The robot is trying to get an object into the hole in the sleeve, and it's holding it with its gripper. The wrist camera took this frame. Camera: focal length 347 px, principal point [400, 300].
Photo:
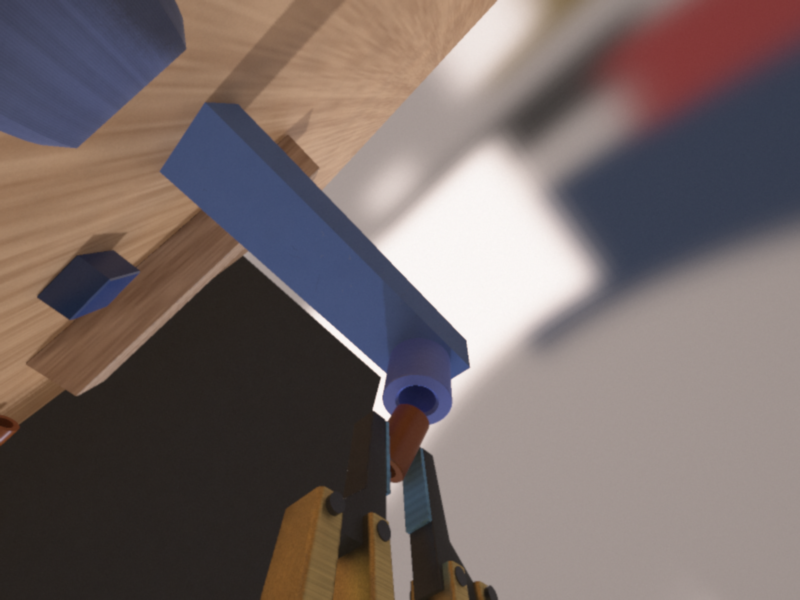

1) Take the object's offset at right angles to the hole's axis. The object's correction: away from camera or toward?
Toward the camera.
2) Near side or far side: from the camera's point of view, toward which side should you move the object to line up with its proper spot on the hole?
Near side
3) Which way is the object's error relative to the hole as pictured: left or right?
Left
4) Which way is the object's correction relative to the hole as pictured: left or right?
Right
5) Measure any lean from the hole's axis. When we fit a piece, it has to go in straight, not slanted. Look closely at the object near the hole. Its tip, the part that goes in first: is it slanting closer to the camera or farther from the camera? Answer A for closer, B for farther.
A
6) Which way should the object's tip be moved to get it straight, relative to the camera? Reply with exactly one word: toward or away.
away
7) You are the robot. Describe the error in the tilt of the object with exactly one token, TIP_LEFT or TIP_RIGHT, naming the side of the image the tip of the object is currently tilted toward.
TIP_RIGHT
